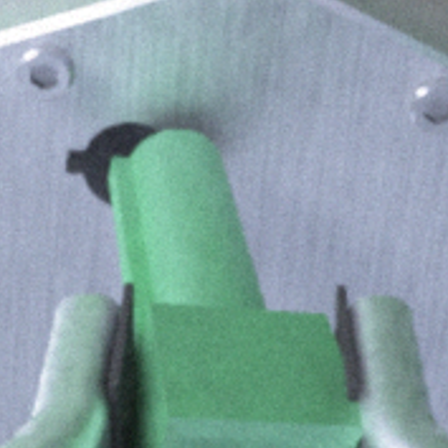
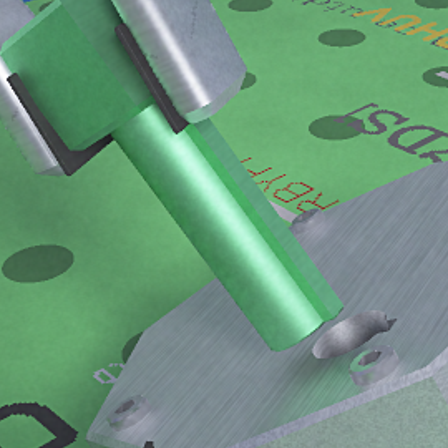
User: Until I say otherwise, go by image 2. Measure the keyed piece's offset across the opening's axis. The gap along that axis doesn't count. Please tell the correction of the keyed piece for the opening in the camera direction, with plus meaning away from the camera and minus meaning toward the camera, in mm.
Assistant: -2 mm
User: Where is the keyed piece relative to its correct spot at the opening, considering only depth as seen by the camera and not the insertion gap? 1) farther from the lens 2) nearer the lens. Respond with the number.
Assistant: 1
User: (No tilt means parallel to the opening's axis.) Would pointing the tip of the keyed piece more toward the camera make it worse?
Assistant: Yes
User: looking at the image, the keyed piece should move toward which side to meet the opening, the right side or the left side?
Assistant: the right side
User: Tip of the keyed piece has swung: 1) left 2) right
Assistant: 2
